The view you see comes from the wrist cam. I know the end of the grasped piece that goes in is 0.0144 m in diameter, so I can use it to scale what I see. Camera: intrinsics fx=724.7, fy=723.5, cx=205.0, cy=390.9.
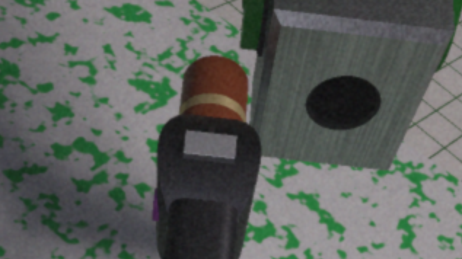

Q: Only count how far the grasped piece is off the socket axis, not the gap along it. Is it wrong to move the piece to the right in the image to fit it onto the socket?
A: No
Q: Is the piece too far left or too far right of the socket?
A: left
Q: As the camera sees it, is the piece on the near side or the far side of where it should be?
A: the near side
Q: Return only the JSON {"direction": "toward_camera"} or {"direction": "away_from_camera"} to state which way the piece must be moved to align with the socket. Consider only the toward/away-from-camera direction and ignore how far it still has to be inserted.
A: {"direction": "away_from_camera"}
